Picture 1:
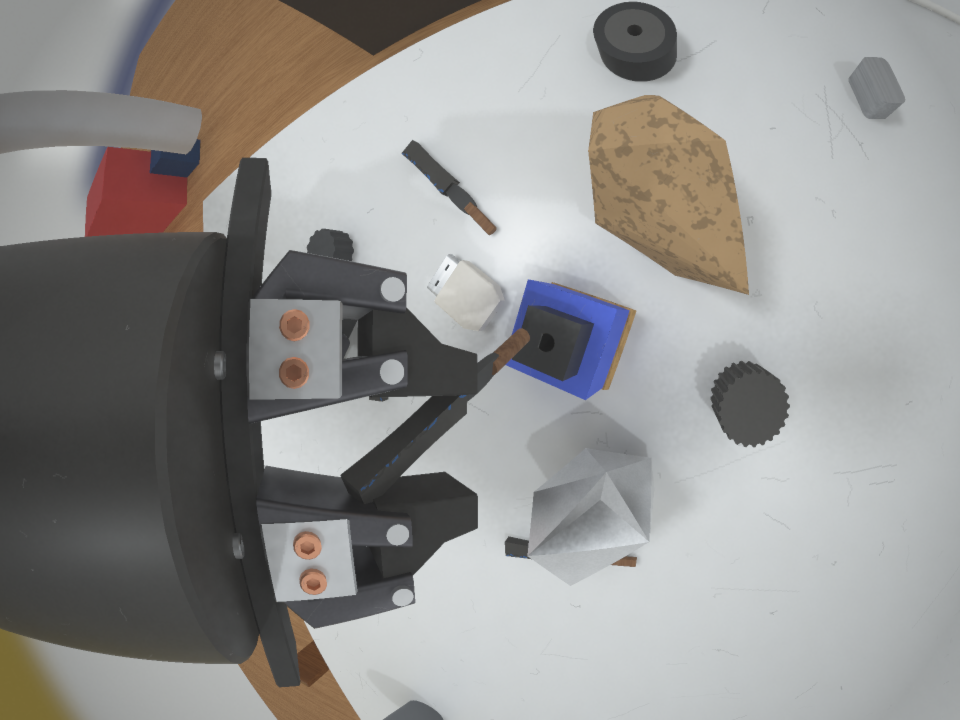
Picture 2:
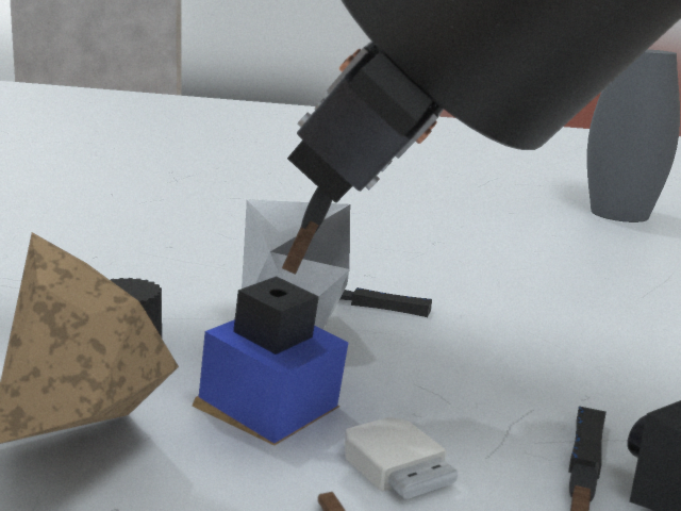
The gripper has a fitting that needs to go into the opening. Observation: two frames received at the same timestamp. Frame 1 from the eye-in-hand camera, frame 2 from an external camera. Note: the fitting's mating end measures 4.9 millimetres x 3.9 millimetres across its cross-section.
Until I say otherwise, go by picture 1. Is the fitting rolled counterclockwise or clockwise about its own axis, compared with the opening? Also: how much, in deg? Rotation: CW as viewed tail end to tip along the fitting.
clockwise, 4.2°

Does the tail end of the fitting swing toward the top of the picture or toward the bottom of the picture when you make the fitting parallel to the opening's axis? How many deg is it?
up, 24.5°

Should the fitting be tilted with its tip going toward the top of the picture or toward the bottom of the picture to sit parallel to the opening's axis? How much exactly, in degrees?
down, 24.5°

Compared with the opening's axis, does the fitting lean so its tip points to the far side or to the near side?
near side

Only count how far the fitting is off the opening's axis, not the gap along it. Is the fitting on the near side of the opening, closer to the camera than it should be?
No

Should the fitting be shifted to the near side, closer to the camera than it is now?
Yes

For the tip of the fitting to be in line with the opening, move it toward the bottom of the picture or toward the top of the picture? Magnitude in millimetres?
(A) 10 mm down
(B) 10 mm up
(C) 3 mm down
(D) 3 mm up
C
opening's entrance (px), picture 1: (545, 342)
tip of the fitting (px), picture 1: (522, 335)
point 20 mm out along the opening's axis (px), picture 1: (517, 347)
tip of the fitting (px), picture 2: (288, 271)
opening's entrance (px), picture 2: (278, 293)
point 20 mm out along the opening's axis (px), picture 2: (286, 235)
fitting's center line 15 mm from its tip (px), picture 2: (309, 227)
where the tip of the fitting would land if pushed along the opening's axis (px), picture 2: (284, 298)
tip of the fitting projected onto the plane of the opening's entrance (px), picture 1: (535, 333)
